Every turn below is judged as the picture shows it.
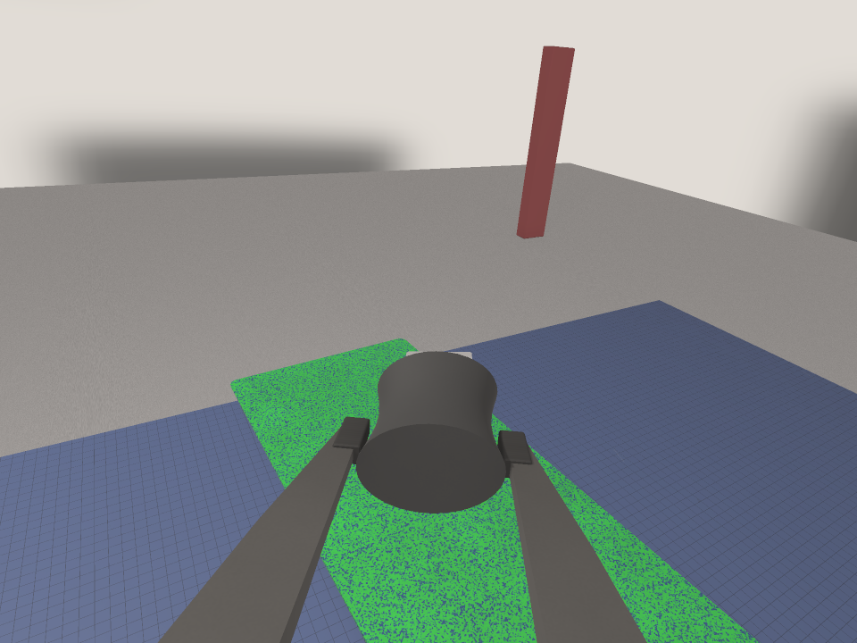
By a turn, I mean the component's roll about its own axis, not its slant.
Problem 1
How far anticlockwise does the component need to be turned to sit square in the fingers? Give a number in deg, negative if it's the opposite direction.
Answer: -5
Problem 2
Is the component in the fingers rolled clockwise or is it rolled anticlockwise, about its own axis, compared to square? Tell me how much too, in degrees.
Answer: Anticlockwise, 5°
